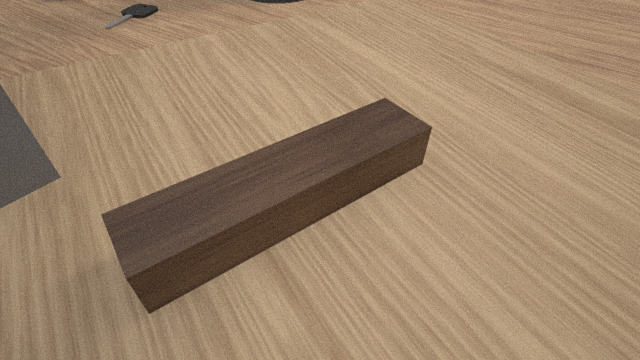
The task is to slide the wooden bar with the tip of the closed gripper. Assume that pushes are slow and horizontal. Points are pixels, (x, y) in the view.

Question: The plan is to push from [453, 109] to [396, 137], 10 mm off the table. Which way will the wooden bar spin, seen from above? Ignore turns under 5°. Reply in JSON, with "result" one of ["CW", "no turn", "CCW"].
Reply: {"result": "no turn"}
